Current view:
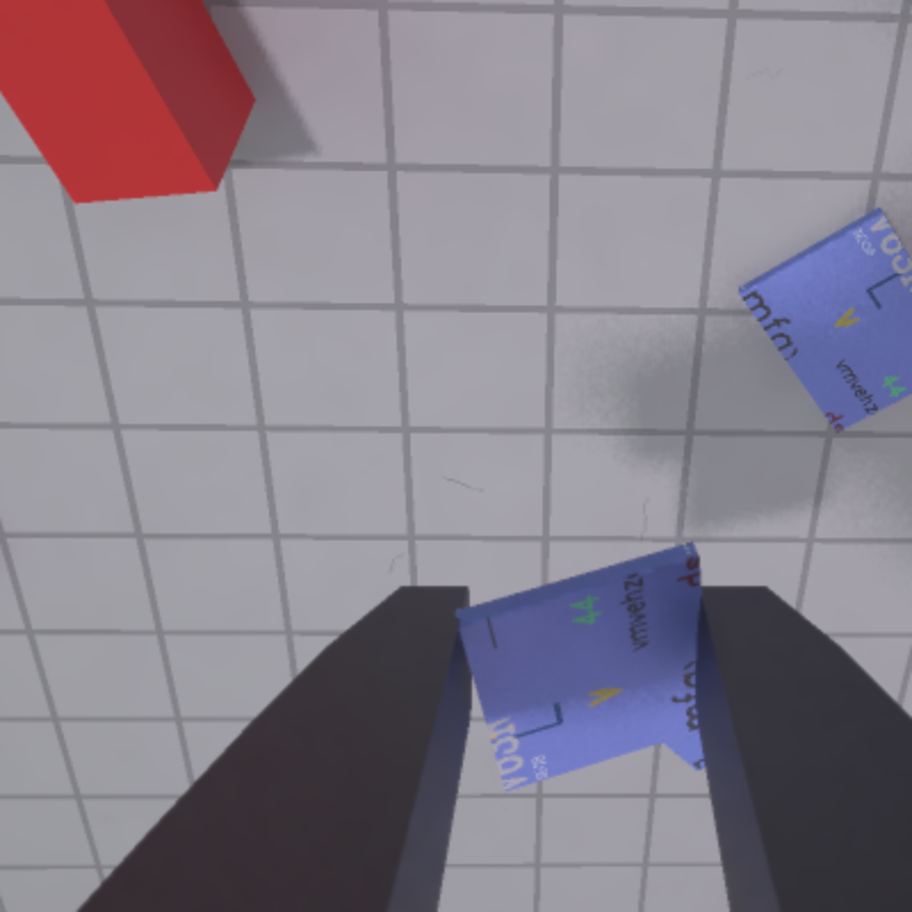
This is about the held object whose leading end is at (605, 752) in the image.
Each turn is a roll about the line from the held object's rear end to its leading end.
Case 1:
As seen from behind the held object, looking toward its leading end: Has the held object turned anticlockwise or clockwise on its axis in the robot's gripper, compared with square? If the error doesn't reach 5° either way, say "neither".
anticlockwise

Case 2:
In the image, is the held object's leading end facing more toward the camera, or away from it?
away

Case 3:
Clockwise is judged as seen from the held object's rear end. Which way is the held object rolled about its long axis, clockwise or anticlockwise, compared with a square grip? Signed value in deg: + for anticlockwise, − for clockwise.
16

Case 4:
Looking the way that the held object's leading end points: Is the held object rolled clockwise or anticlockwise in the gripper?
anticlockwise

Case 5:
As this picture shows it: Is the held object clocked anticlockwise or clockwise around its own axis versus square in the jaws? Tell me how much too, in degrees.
anticlockwise, 16°
